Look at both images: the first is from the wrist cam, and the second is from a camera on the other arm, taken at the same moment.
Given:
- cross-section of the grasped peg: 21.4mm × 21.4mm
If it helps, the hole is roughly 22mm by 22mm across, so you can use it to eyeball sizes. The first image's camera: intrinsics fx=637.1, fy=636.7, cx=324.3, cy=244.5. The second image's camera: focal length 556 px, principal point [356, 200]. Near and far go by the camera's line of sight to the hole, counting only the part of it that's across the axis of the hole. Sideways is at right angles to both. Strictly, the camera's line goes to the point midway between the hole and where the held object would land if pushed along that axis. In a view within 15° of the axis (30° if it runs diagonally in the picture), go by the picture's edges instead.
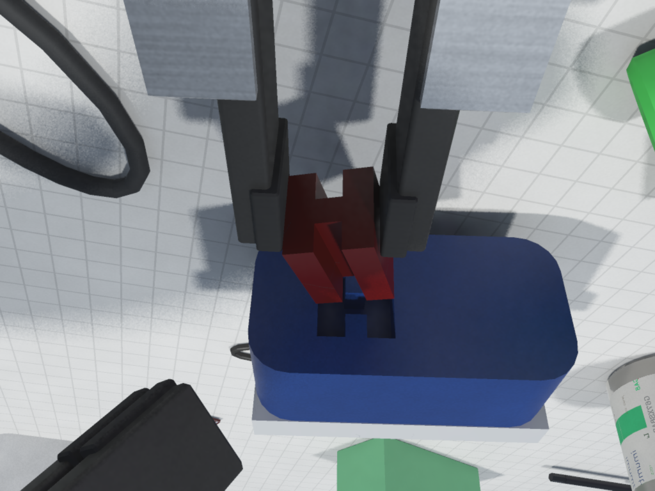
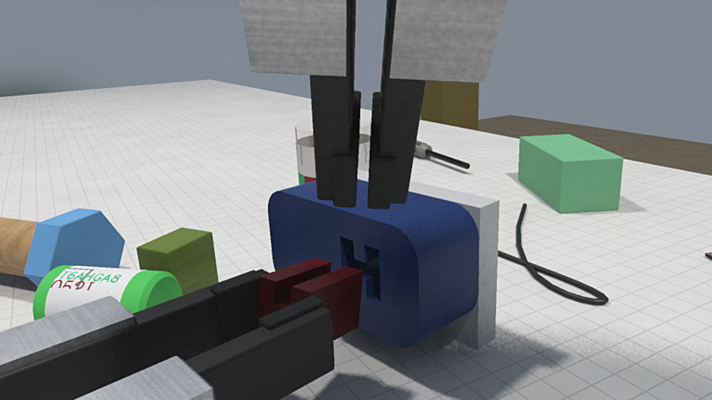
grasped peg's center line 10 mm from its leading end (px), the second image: [320, 298]
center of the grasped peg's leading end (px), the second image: [336, 291]
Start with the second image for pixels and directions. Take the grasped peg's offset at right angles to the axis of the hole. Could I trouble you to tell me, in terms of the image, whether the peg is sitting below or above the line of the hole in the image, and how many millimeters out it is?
Below, 4.4 mm
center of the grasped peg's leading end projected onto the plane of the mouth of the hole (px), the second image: [362, 280]
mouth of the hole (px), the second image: [359, 269]
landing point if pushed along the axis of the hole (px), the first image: [352, 290]
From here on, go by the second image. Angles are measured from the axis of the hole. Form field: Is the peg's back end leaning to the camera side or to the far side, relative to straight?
The back end leans 18° to the camera side.
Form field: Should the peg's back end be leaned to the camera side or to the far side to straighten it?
The back end should be leaned 18° to the far side.
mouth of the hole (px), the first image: [356, 303]
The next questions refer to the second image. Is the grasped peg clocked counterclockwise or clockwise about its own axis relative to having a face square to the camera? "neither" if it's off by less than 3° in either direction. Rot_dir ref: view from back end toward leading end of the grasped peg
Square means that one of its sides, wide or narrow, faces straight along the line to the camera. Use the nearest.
clockwise
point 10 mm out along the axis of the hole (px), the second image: [340, 277]
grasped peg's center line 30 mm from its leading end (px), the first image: [329, 212]
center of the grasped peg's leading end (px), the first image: [354, 264]
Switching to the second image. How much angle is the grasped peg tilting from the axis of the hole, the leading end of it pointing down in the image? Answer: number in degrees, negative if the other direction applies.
1
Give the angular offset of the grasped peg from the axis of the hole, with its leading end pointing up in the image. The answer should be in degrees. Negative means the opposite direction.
-1
